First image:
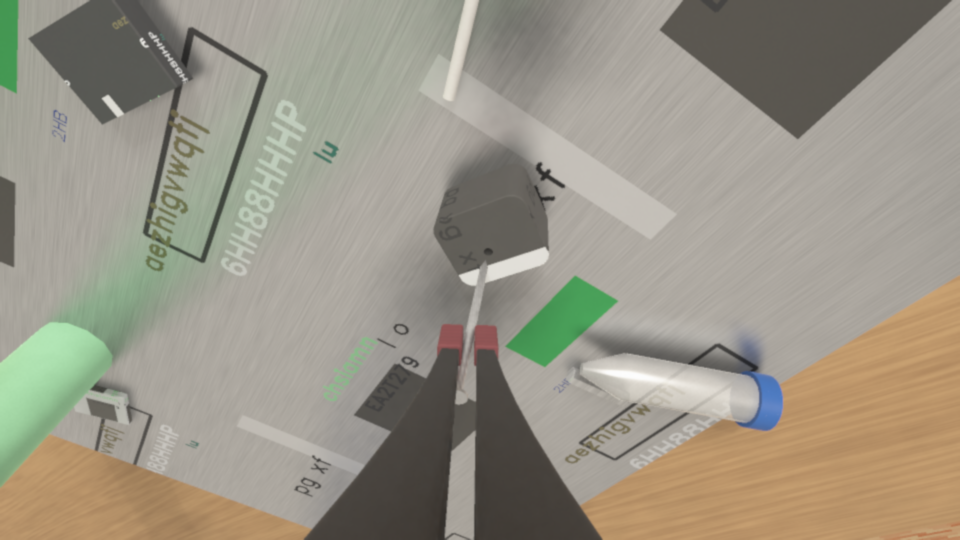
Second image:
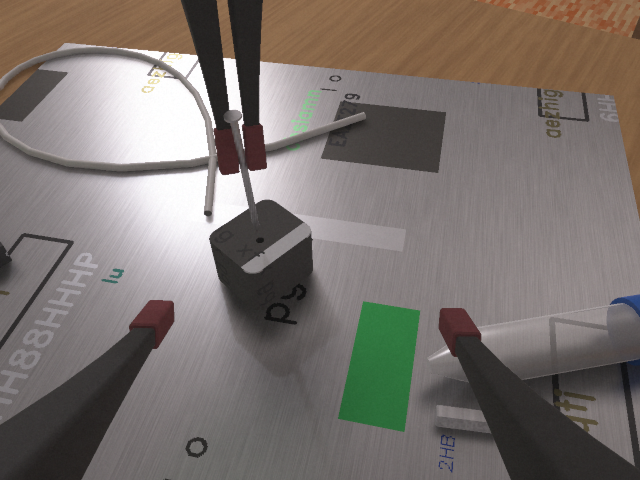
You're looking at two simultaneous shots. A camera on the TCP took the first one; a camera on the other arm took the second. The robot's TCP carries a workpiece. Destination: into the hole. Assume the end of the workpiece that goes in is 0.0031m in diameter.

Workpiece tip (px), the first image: [485, 260]
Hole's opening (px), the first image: [488, 251]
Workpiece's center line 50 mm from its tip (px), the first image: [465, 354]
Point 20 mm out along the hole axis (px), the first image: [484, 281]
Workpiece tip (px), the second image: [257, 231]
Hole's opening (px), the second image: [260, 240]
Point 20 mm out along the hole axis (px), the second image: [255, 209]
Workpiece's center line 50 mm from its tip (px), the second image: [239, 149]
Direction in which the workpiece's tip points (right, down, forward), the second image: [0.06, 0.64, 0.77]
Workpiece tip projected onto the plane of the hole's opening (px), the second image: [258, 240]
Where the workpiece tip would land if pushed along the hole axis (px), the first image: [486, 251]
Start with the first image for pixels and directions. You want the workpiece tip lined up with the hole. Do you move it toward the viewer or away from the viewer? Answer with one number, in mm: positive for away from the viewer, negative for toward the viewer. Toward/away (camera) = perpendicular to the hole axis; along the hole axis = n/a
-0.1
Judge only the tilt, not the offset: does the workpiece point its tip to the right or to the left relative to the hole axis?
Right
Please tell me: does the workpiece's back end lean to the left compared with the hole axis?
Yes
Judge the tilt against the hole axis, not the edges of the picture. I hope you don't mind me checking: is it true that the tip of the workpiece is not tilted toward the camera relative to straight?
No
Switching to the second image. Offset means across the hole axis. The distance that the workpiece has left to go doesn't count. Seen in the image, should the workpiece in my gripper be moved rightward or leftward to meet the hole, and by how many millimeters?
Rightward, 0.6 mm
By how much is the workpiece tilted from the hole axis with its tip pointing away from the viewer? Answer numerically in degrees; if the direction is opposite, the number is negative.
3
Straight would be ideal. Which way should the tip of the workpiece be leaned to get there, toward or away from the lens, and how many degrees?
Toward the lens, 3°
